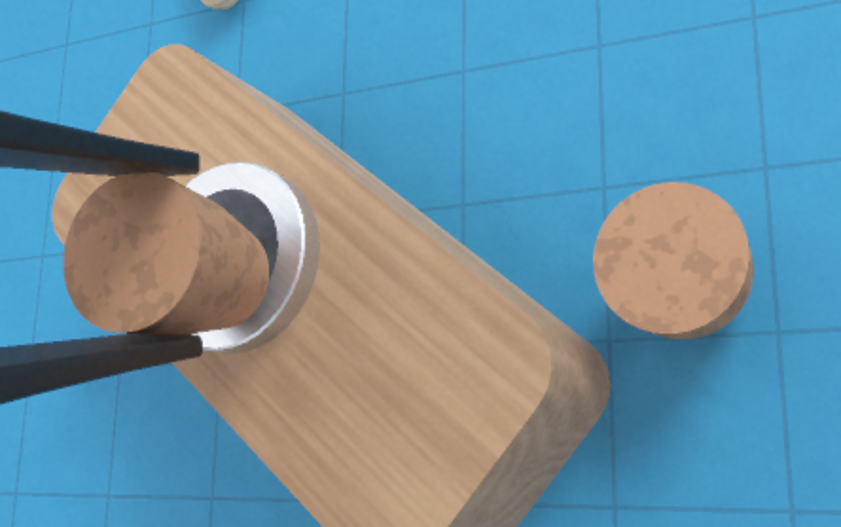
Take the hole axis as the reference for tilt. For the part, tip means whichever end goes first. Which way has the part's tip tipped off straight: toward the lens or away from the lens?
Away from the lens, by 5°.
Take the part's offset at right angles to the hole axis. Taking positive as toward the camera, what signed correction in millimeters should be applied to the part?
-3.8 mm
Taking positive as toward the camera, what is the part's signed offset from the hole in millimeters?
+3.8 mm
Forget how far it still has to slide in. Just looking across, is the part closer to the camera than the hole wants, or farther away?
closer
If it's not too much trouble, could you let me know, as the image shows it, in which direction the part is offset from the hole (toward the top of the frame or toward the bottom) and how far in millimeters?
Toward the bottom of the frame, 3.8 mm
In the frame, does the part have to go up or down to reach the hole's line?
It has to go up in the frame.
